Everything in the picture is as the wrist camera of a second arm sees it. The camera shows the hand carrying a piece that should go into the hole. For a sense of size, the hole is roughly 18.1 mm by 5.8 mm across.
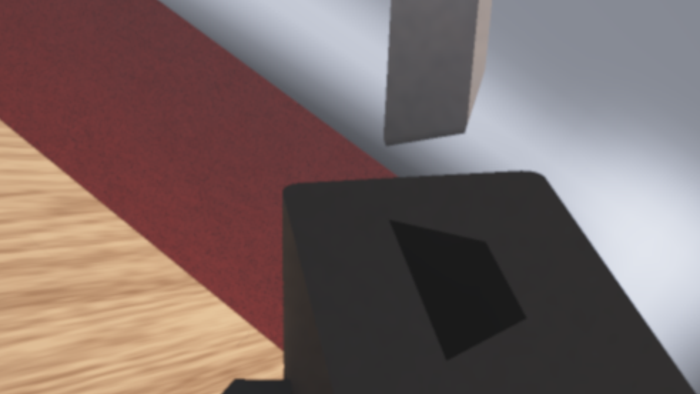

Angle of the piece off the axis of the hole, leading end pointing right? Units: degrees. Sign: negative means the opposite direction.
0

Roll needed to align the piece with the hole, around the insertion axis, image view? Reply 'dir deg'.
ccw 20

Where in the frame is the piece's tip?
(440,102)

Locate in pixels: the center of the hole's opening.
(460,280)

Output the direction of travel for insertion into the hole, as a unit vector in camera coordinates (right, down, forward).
[0.03, 0.84, 0.55]

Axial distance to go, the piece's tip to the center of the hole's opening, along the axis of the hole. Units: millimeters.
12 mm

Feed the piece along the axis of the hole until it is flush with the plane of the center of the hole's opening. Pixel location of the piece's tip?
(427,280)

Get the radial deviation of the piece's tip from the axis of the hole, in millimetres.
2 mm
